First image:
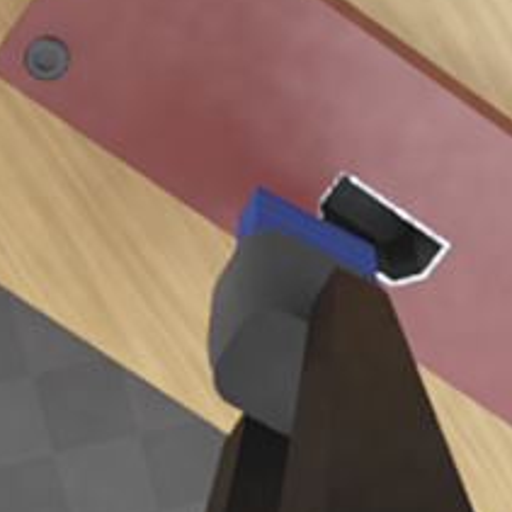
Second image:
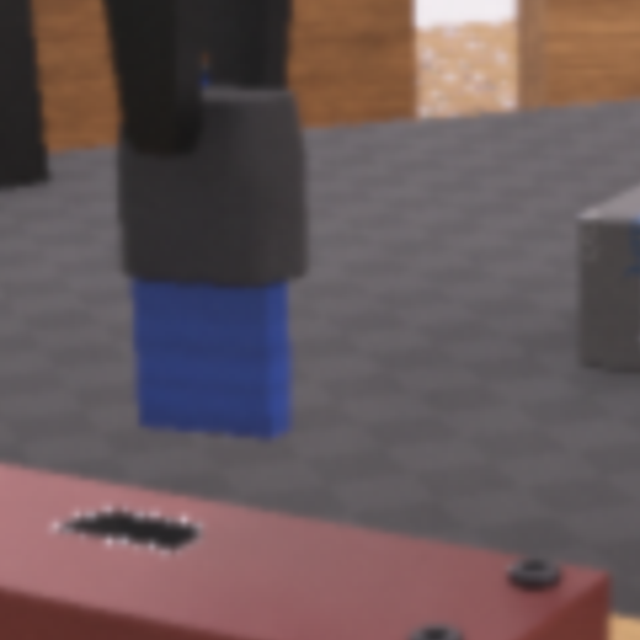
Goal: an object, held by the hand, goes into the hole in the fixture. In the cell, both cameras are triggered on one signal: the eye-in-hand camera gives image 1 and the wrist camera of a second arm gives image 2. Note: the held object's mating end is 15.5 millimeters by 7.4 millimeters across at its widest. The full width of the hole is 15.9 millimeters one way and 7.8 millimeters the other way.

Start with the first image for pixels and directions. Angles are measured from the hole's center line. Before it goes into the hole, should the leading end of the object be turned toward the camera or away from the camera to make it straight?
away

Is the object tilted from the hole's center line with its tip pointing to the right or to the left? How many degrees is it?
3° right

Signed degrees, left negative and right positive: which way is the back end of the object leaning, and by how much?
-3°

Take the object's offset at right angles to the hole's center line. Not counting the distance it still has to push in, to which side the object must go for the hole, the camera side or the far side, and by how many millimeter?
To the far side, 5.1 mm.

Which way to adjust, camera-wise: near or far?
Far.

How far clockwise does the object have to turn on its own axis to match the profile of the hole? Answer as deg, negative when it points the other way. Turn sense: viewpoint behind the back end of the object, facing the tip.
+6
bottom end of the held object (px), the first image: (299, 240)
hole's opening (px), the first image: (376, 234)
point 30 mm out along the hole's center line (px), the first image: (400, 325)
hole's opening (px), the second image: (135, 528)
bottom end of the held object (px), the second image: (222, 426)
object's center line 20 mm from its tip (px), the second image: (214, 230)
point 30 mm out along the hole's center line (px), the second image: (110, 249)
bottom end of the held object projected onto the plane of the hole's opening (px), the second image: (230, 533)
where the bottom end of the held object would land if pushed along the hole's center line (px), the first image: (296, 209)

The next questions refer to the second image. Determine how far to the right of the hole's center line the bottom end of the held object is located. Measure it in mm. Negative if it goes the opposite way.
+9.8

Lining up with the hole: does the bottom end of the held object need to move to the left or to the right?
left

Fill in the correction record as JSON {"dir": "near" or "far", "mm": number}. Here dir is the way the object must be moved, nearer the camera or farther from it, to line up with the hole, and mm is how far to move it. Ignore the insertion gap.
{"dir": "far", "mm": 3.6}

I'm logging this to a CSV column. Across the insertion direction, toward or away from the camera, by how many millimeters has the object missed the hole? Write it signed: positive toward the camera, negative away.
3.6
